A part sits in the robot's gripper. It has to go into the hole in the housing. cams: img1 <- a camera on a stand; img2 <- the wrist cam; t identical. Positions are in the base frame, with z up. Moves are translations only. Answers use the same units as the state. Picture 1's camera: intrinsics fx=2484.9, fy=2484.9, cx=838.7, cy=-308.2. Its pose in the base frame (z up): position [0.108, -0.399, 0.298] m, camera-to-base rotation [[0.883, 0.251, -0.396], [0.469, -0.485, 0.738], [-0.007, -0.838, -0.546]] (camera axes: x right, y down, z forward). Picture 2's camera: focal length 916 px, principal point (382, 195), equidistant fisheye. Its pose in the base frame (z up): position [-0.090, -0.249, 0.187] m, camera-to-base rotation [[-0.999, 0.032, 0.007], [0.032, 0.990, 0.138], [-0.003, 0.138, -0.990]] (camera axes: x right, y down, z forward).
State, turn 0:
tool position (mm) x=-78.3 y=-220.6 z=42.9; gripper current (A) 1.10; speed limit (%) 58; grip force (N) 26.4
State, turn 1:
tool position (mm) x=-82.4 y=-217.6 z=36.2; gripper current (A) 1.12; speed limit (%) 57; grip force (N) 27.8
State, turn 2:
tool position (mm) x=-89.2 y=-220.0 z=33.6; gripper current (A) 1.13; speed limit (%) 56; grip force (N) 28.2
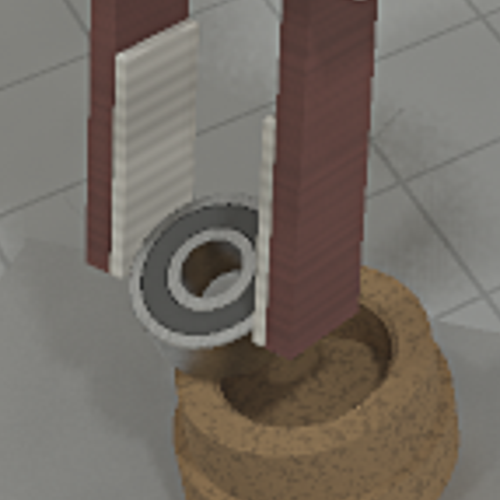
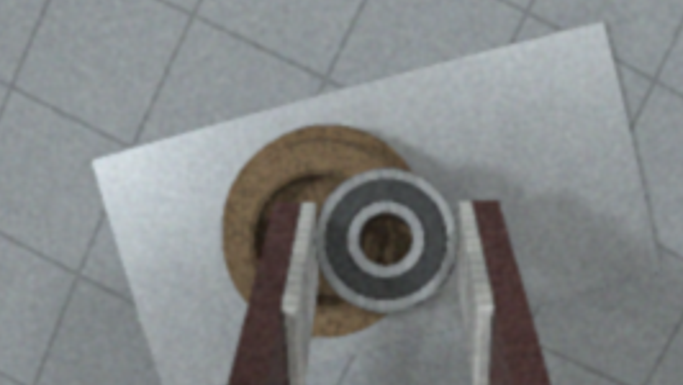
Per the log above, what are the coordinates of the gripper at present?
x=-89.2 y=-220.0 z=33.6
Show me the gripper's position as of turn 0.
x=-78.3 y=-220.6 z=42.9
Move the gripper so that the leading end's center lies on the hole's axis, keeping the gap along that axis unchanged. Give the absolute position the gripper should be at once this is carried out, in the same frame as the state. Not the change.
x=-76.8 y=-220.0 z=33.6
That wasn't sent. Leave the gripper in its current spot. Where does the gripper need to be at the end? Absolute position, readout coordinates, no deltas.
x=-89.2 y=-220.0 z=33.6
